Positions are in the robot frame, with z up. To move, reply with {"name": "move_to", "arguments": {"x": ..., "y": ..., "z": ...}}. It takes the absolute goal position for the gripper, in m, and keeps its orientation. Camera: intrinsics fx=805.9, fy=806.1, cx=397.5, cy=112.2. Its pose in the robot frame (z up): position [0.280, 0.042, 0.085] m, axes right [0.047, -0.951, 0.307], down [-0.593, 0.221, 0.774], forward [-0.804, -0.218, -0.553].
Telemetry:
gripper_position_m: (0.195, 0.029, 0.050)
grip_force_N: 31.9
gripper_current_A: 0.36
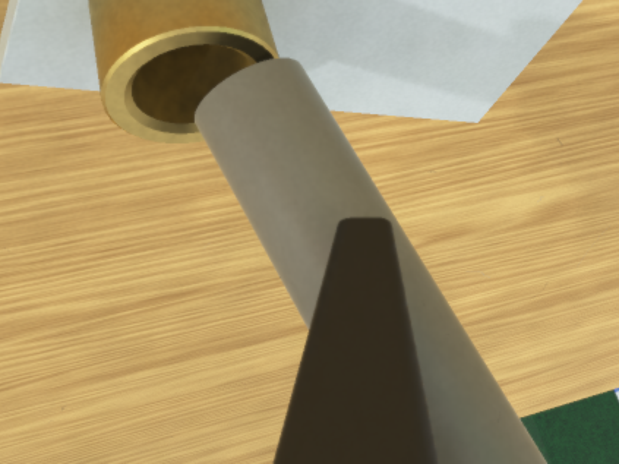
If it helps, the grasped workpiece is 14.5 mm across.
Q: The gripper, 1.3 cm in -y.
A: {"name": "move_to", "arguments": {"x": 0.195, "y": 0.016, "z": 0.050}}
